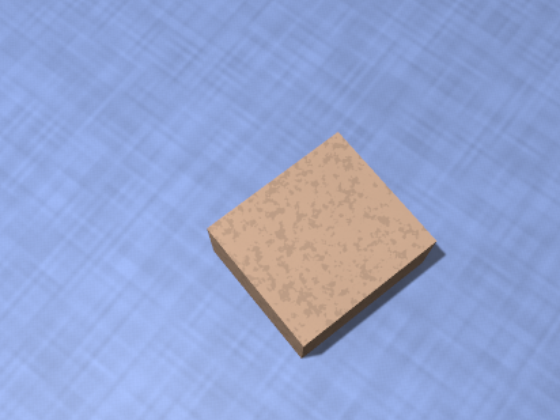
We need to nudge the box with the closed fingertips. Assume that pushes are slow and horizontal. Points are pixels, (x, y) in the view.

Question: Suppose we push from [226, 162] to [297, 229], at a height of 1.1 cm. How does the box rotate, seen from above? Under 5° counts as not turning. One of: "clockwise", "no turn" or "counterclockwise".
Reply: no turn
